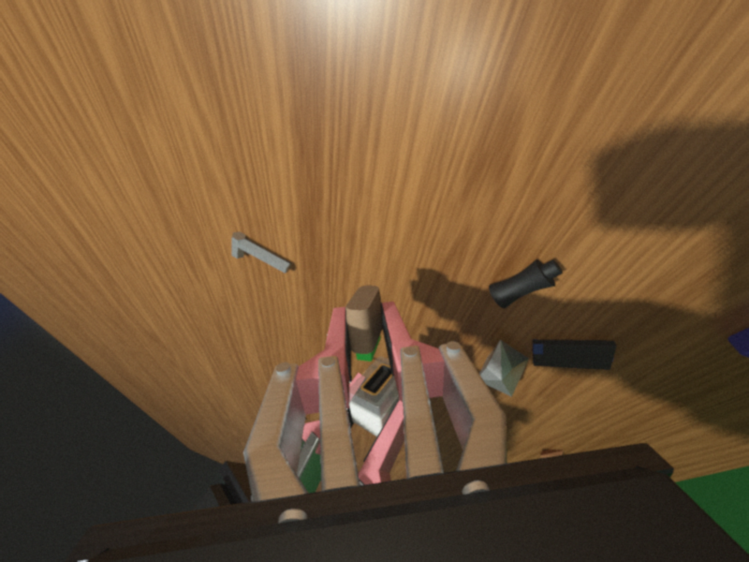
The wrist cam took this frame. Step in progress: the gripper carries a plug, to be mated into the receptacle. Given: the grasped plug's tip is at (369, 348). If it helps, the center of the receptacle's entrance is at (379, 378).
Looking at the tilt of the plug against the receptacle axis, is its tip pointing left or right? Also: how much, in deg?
Left, 1°

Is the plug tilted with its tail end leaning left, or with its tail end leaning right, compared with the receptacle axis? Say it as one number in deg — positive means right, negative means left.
1

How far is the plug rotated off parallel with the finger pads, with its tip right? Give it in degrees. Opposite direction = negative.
0

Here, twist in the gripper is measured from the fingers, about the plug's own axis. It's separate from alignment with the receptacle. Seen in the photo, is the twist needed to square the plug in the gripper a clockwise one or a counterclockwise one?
It's a counterclockwise twist.

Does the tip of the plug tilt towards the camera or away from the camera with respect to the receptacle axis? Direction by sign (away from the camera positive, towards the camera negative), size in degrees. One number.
1

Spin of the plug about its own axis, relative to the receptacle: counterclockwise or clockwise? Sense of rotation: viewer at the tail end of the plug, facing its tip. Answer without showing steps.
Counterclockwise

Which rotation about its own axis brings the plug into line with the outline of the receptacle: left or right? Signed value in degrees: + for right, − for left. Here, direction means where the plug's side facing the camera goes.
-20

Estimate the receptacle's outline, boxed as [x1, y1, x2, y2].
[361, 364, 395, 394]

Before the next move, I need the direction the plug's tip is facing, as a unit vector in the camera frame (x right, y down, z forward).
[0.08, 0.91, 0.41]

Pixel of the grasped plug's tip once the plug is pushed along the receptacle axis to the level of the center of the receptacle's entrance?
(373, 379)

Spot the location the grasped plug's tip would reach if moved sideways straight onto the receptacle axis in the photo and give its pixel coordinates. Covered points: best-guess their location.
(375, 347)

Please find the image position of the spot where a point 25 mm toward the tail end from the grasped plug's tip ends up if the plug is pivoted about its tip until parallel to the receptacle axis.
(363, 305)
